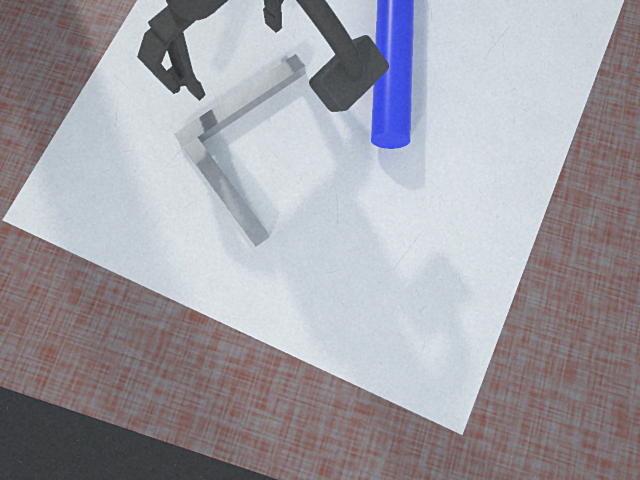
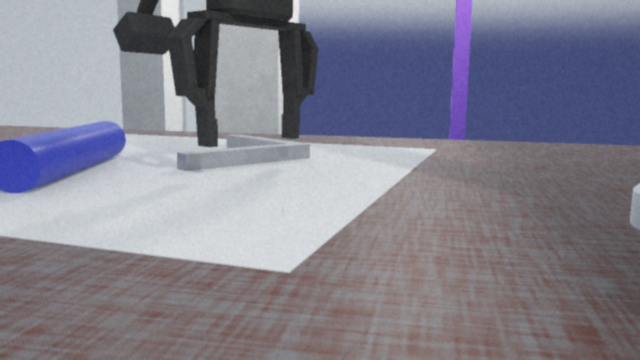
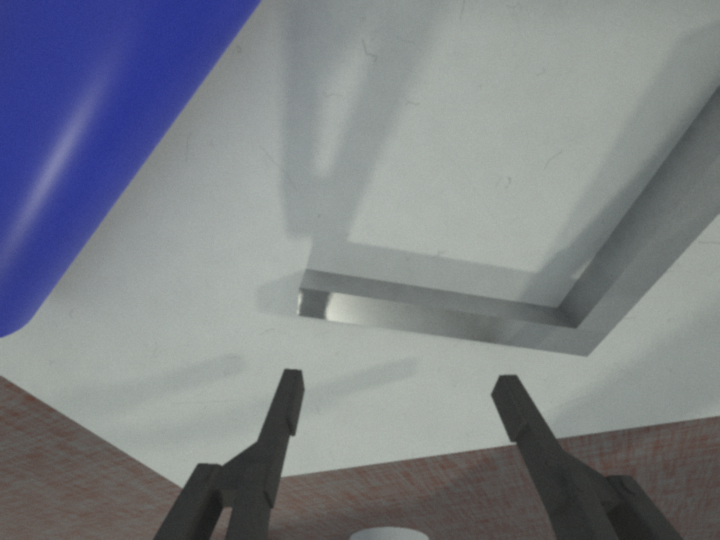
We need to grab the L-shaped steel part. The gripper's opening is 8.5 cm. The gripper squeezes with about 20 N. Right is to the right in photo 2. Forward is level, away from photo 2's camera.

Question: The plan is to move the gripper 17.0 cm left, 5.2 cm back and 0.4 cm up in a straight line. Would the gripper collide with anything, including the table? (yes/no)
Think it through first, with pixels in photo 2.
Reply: Path of the gripper's tip: (252, 141) to (9, 140)
Height above the table: 2.2 cm to 2.7 cm
After 8.9 cm, a finger hits the rod at (69, 145).
Answer: yes
